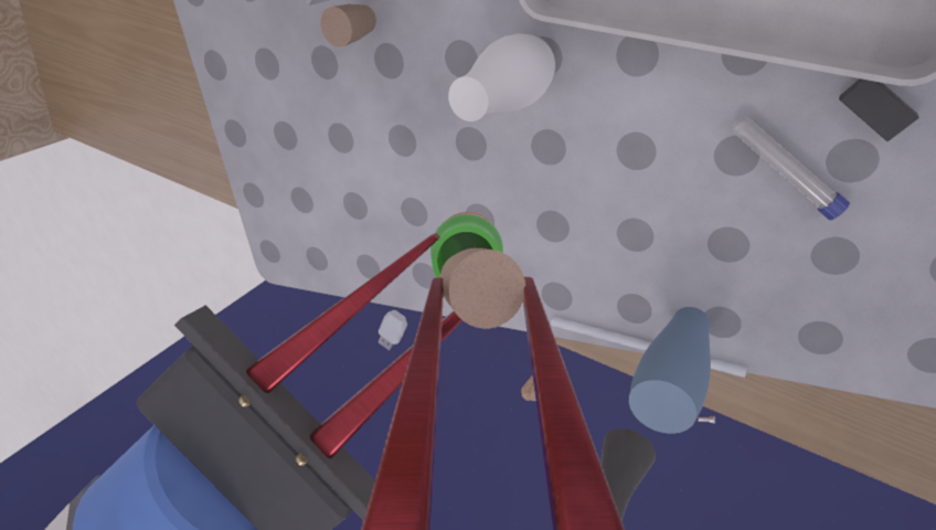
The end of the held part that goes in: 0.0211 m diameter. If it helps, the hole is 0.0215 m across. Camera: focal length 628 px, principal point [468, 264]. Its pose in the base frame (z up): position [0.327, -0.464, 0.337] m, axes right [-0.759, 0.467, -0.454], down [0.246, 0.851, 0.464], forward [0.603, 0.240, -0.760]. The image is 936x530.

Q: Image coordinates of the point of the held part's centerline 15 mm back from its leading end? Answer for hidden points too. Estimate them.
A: [475, 282]
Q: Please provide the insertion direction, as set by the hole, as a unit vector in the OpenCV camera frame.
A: [0.00, -0.10, 0.99]
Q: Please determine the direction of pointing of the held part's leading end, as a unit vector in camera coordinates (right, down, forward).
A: [-0.22, -0.10, 0.97]
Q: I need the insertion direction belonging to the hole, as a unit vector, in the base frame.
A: [0.57, 0.15, -0.81]
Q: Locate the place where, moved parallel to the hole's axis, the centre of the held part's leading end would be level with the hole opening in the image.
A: [465, 268]
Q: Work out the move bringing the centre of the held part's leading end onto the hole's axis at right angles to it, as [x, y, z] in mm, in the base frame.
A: [-1.1, -2.2, -1.2]
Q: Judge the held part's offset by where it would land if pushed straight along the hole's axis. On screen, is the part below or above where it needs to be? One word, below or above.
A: below
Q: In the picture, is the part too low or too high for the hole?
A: It's too low in the picture.
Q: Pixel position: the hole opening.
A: [466, 260]
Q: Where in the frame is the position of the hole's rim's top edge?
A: [466, 231]
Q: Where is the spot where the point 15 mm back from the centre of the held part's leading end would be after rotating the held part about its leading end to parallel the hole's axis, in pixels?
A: [464, 282]
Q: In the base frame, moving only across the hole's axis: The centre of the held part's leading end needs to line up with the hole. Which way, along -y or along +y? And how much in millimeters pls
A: 2.2 mm -y
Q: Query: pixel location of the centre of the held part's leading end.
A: [464, 276]
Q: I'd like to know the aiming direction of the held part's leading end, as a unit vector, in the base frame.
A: [0.73, 0.04, -0.68]
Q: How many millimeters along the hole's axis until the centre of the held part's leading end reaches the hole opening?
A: Unclear from nearly end-on: roughly 11 to 35 mm. A side view would settle it.
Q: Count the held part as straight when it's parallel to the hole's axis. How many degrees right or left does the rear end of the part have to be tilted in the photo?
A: 13° left.
